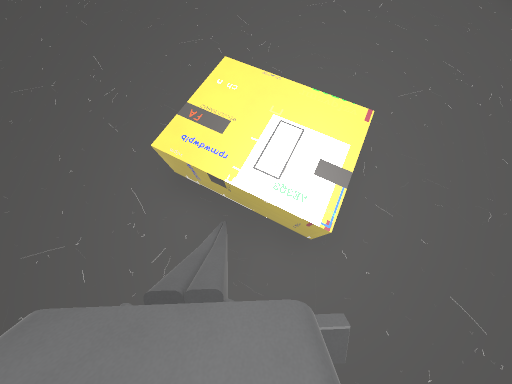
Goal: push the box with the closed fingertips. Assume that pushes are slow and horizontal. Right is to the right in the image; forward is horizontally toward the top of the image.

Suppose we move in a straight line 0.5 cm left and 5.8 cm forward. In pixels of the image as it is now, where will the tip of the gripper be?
(222, 170)

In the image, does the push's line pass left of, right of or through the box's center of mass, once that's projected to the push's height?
Left of it

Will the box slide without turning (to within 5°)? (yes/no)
no

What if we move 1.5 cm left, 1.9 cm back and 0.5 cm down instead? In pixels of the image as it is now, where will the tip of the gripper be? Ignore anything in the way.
(207, 250)

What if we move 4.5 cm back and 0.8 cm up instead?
(219, 284)
